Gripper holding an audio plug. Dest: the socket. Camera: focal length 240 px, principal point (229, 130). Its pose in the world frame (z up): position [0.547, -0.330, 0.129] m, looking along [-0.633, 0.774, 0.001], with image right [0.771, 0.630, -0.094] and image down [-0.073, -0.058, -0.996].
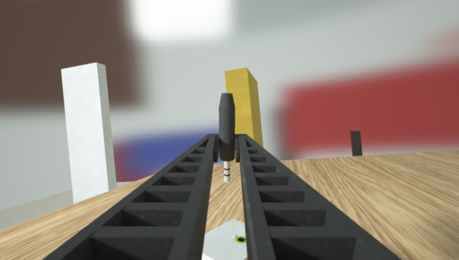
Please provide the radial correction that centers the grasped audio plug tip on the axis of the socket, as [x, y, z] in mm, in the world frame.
[17.7, -10.1, -2.6]
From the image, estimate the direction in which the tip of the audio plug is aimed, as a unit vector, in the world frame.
[-0.25, 0.17, -0.95]
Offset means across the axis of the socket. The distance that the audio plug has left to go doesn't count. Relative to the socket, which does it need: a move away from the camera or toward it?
toward
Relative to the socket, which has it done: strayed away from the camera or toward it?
away
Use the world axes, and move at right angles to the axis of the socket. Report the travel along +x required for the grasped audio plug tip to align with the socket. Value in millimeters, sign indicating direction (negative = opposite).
17.7
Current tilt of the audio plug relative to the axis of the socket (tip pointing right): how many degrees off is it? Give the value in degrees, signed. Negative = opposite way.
0.7
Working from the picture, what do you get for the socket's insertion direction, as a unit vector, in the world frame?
[-0.14, 0.00, -0.99]
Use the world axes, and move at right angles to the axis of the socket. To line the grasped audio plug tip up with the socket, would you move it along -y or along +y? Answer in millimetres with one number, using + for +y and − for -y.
-10.1
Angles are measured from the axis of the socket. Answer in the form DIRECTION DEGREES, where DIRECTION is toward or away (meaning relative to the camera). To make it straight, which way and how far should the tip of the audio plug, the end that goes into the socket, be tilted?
toward 11.6
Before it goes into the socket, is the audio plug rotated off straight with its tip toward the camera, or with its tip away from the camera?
It's rotated with its tip away from the camera.
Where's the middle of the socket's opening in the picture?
(241, 239)
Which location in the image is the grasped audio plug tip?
(227, 181)
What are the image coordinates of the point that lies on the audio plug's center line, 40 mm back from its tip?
(226, 110)
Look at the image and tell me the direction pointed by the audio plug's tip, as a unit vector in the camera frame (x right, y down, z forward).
[0.00, 0.96, 0.29]
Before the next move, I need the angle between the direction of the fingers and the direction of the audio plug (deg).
90.0°
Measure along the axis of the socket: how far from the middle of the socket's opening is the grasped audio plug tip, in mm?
22.6 mm
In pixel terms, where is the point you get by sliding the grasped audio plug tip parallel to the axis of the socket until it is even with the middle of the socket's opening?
(226, 220)
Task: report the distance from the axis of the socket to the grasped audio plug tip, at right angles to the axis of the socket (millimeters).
20.6 mm
